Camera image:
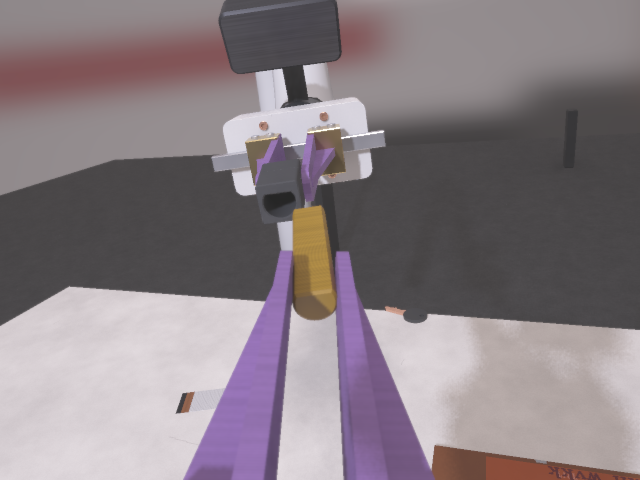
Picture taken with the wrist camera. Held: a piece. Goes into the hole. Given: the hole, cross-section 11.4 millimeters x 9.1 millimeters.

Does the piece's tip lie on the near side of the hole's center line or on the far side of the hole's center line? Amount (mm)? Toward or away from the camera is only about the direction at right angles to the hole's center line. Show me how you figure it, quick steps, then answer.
Tip at [308, 215], hole at [279, 203]
Gap along the axis ≈ 13.1 mm
Pushed straight in, it lands at [309, 199]
Its miss has a component of 7.3 px to the near side
Scale that way ≈ 2.68 px/mm
Offset = 7.3 / 2.68 = 2.7 mm
Answer: 2.7 mm to the near side

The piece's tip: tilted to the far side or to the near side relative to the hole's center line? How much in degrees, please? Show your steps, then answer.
Tip at [308, 215]
30 mm back along its center line: [312, 261]
If it were straight, that would be at [307, 262]
The difference has a component of 1.6 px to the near side
At about 3.3 px/mm, that's 1.6 / 3.3 = 0.5 mm
Its rear end leans asin(0.5 / 30) = 1° that way, so its tip points to the far side
Answer: 1° to the far side

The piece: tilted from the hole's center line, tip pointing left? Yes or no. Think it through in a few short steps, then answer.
Tip at [308, 215]
30 mm back along its center line: [312, 261]
If it were straight, that would be at [307, 262]
The difference has a component of 5.0 px right
At about 3.8 px/mm, that's 5.0 / 3.8 = 1.3 mm
Its rear end leans asin(1.3 / 30) = 2° that way, so its tip points left
Answer: yes

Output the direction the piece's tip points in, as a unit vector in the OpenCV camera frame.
[-0.05, -0.45, 0.89]

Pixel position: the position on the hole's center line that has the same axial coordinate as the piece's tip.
[276, 219]
